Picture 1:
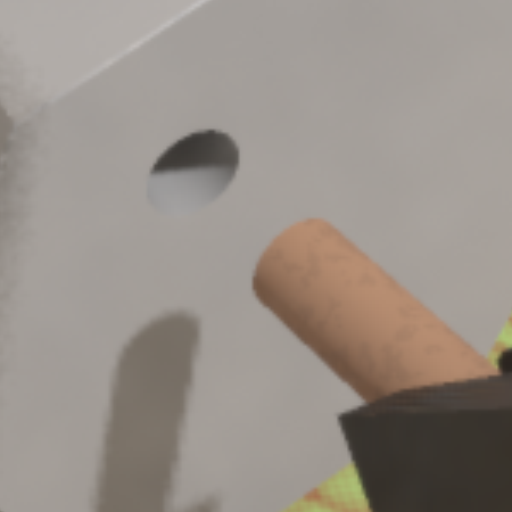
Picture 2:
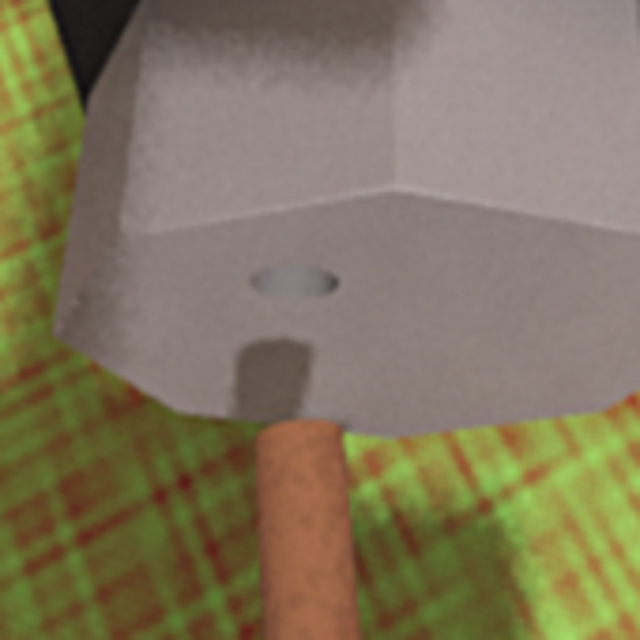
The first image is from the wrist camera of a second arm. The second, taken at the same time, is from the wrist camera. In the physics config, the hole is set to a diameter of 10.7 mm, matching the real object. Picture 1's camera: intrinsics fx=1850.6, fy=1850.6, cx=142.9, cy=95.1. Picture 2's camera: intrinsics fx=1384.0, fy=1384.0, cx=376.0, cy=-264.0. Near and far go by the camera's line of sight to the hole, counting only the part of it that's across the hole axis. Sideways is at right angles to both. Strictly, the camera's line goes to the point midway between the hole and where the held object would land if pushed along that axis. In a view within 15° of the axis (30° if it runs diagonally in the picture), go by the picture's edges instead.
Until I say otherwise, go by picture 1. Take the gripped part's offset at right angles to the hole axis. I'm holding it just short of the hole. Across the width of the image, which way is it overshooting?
To the right.

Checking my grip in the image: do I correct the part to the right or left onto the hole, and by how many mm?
Left, 2.1 mm

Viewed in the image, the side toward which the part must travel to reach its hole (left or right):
Left

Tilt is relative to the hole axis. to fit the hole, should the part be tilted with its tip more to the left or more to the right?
right

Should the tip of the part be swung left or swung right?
It should be swung right.

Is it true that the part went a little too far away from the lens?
No
